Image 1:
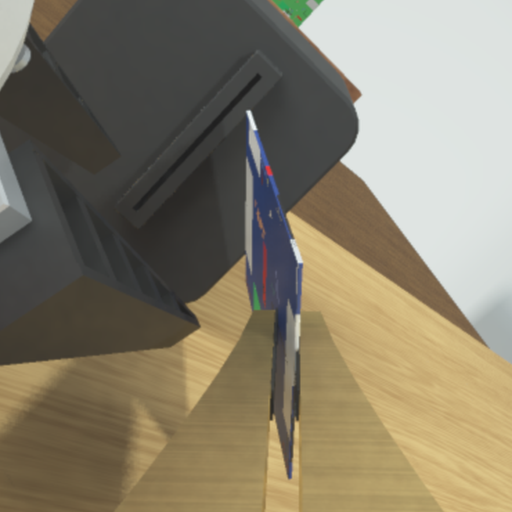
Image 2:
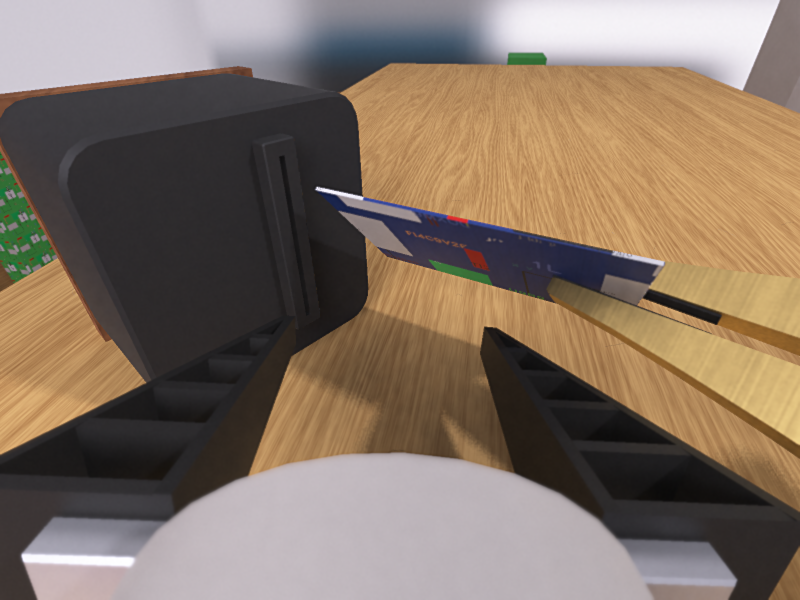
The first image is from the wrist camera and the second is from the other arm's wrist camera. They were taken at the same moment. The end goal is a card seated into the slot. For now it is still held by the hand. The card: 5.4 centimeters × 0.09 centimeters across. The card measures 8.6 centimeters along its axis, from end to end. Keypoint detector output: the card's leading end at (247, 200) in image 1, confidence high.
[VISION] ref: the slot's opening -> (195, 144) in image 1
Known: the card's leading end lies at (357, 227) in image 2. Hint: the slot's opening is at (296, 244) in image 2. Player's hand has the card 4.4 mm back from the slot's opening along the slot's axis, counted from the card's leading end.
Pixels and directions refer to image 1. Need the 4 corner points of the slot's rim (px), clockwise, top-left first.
(256, 74), (260, 78), (138, 210), (133, 206)

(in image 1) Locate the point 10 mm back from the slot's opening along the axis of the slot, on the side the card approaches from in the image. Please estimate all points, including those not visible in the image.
(190, 152)

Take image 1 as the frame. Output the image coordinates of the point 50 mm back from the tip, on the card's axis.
(270, 288)

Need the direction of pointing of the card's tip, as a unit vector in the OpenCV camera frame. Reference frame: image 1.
[-0.17, -0.52, 0.84]

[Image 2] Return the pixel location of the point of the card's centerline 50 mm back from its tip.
(502, 264)

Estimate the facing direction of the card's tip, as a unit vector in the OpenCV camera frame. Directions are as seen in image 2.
[-0.87, -0.27, 0.41]

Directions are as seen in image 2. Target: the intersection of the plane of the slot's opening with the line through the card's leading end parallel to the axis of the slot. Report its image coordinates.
(348, 223)

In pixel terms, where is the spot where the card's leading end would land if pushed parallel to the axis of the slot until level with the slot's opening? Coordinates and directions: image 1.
(248, 196)

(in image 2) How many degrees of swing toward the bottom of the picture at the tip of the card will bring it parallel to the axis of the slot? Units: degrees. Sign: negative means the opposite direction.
-8.6

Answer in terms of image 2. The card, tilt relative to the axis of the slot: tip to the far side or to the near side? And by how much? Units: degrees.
near side, 10.3°

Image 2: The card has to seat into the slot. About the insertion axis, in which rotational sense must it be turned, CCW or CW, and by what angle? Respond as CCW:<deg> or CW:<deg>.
CW:42.6

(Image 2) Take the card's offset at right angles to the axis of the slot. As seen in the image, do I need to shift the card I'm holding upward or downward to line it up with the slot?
downward

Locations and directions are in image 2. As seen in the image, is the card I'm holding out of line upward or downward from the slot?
upward

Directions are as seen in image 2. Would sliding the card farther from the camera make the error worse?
Yes

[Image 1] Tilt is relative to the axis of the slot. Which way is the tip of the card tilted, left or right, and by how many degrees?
Left, 9.6 degrees

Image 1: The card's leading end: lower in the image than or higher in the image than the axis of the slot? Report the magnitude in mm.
lower, 15 mm

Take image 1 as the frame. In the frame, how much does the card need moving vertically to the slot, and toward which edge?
15 mm, toward the top edge
